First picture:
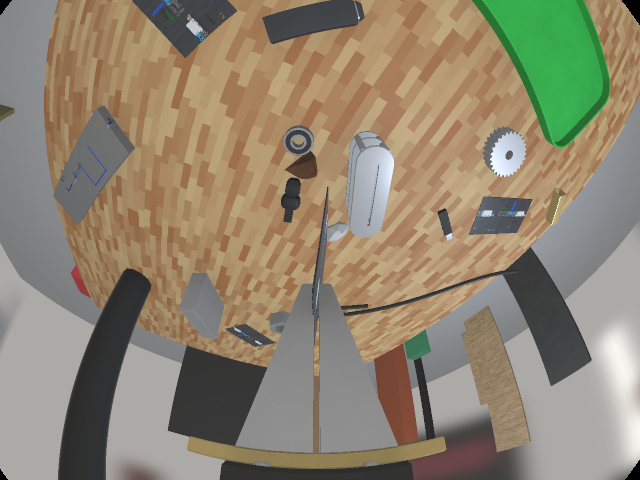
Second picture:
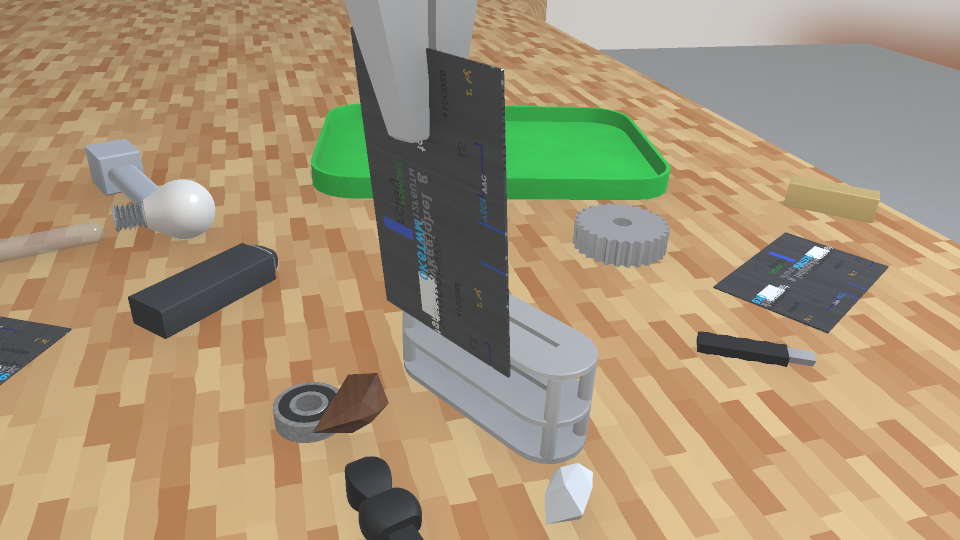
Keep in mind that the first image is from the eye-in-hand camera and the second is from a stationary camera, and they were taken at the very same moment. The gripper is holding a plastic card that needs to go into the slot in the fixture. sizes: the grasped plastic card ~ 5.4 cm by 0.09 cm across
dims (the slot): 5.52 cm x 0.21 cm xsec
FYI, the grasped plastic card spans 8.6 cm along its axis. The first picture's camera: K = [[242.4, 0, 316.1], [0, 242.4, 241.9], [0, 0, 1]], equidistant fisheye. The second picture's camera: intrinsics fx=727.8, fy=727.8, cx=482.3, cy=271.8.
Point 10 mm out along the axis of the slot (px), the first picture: (375, 204)
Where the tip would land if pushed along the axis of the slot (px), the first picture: (326, 209)
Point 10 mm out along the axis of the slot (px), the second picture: (498, 286)

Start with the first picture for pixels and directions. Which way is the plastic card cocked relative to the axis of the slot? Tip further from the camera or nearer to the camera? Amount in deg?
2 degrees further

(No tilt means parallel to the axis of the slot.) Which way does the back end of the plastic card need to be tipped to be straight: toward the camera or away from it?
The back end needs to be tipped away from the camera.
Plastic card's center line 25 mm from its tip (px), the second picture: (438, 265)
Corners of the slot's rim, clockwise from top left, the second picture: (442, 282), (446, 280), (559, 344), (555, 346)

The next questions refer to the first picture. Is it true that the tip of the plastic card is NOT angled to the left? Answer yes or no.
yes
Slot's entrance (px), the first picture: (373, 197)
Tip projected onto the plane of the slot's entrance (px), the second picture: (443, 366)
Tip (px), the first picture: (327, 218)

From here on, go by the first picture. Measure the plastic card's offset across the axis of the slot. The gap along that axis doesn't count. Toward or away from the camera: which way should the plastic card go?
Toward the camera

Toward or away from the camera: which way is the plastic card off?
Away from the camera
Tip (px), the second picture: (444, 335)
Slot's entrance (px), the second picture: (497, 311)
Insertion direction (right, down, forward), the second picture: [-0.04, 0.87, 0.49]
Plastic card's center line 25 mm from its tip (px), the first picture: (324, 240)

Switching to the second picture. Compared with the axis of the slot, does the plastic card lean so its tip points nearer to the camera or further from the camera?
Further

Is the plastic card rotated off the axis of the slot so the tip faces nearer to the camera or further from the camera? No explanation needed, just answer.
Further
